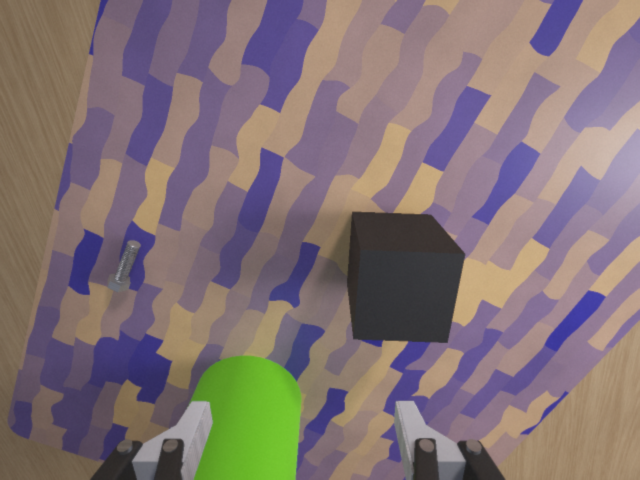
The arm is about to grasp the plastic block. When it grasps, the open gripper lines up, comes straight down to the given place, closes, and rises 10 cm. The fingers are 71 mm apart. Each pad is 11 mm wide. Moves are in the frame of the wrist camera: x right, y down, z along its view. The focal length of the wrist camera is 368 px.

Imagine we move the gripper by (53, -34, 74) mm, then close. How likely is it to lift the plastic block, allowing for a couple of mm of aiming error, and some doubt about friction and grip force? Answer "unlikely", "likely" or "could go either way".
likely

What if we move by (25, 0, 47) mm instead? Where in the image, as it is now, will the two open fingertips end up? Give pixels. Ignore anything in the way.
(287, 369) and (425, 368)
